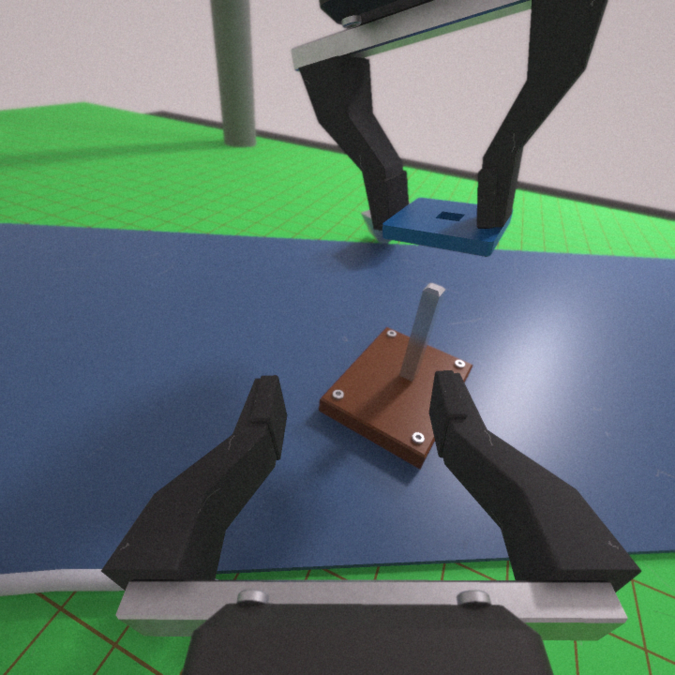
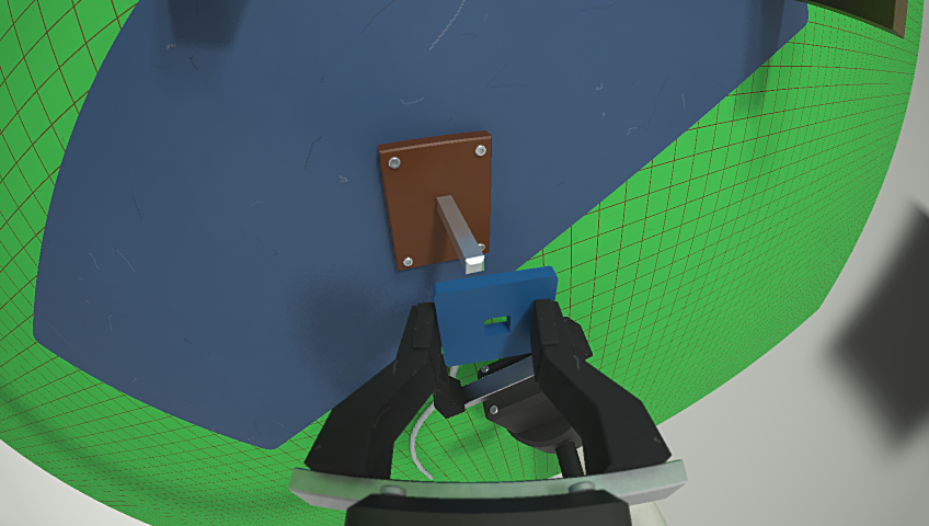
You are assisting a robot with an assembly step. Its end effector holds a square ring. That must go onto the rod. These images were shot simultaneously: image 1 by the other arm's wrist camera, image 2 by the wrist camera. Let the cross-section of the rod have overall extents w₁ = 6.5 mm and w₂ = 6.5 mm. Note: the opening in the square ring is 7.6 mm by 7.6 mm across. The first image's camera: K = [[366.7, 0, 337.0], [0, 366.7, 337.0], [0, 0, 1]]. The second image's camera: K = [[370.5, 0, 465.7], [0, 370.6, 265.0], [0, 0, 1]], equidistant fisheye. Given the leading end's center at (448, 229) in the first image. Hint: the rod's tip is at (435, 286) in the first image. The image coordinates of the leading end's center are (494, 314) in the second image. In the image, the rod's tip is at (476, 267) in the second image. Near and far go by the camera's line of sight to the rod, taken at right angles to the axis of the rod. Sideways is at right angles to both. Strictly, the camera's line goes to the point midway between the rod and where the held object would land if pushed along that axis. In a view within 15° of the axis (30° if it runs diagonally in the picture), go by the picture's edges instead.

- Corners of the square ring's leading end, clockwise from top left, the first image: (380, 238), (417, 209), (510, 221), (489, 258)
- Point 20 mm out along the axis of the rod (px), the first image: (450, 235)
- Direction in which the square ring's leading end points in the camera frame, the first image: [0.03, 0.81, 0.59]
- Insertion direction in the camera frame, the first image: [-0.09, 0.77, 0.63]
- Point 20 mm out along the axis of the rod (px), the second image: (496, 308)
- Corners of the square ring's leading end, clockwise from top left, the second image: (431, 282), (553, 264), (542, 339), (444, 356)
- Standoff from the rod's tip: 21.9 mm
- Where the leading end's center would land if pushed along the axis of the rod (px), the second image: (472, 269)
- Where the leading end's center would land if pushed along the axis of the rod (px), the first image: (431, 286)
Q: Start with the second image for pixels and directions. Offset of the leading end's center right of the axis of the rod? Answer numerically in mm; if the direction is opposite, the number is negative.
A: -1.4
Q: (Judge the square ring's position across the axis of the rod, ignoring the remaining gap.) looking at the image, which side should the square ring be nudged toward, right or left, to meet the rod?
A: right
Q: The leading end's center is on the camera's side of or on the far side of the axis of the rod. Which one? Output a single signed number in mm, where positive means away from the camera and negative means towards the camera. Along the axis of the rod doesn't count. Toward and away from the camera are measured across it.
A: 0.1
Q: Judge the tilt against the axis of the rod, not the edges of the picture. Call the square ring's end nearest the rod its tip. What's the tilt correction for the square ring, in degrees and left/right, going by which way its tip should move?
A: 7° left
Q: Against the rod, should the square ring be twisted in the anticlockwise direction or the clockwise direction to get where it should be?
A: clockwise
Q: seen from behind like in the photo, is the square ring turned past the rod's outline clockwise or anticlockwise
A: anticlockwise
